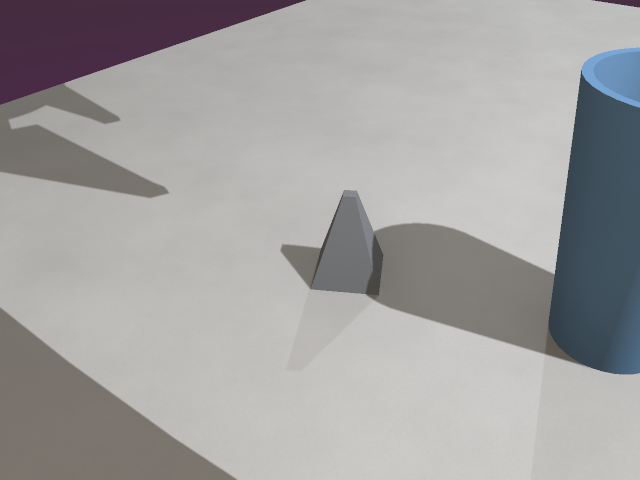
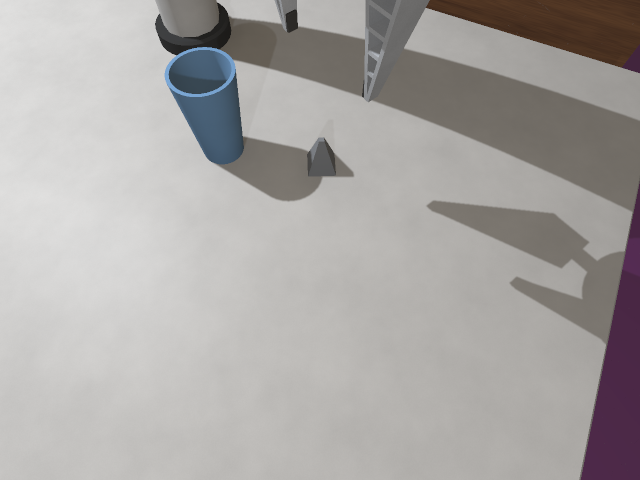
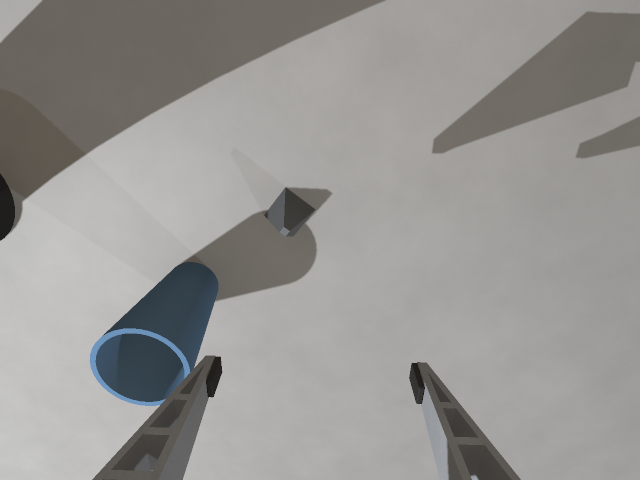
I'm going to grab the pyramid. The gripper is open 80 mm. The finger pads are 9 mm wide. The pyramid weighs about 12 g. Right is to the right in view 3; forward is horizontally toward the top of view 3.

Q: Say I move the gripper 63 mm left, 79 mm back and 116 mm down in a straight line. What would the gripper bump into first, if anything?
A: The cup
